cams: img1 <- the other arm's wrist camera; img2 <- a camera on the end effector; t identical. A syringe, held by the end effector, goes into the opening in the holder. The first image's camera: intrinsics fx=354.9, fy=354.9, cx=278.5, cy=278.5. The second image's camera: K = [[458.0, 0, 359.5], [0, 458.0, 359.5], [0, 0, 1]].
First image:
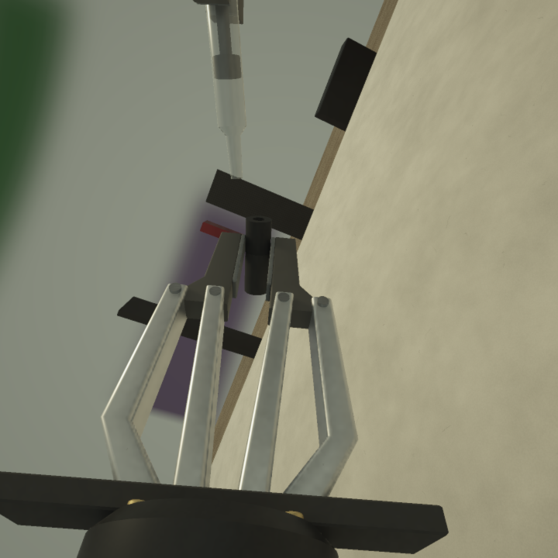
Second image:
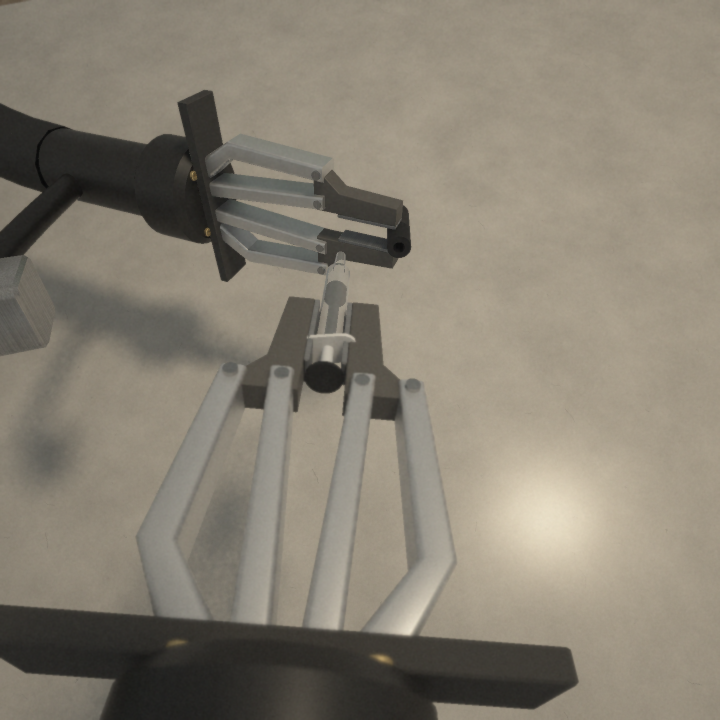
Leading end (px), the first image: (236, 178)
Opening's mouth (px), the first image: (258, 219)
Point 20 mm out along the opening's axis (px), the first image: (260, 174)
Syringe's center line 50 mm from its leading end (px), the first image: (222, 14)
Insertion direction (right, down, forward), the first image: [-0.06, 0.91, 0.40]
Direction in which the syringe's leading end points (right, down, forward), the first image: [0.04, 0.92, 0.39]
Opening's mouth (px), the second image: (399, 247)
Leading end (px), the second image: (340, 255)
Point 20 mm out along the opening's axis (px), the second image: (399, 269)
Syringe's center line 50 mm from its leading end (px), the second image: (333, 313)
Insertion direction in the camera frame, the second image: [0.04, -0.69, 0.73]
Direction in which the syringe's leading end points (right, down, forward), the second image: [0.03, -0.61, 0.79]
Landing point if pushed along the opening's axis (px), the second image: (344, 232)
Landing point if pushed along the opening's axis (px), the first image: (236, 235)

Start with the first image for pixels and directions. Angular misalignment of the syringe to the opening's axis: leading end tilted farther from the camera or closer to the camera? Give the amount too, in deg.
Closer, 1°

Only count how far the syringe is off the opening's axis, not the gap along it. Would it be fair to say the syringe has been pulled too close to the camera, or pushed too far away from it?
pulled

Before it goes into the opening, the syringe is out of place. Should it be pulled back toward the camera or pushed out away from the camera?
Pushed out

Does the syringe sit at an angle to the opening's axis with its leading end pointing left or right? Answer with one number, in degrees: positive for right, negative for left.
6

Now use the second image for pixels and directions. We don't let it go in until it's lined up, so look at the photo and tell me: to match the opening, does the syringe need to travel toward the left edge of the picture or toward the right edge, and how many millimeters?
Toward the right edge, 27.8 mm

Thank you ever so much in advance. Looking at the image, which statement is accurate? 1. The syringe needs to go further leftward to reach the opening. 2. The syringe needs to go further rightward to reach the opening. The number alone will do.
2
